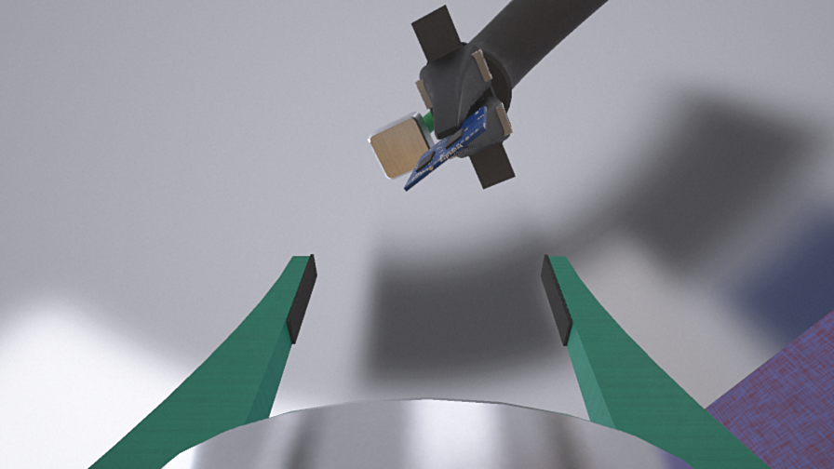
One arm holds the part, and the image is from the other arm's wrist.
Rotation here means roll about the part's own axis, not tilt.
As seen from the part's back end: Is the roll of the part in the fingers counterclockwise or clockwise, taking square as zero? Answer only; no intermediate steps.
clockwise
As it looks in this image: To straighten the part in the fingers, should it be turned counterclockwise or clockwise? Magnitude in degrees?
clockwise, 14.4 degrees
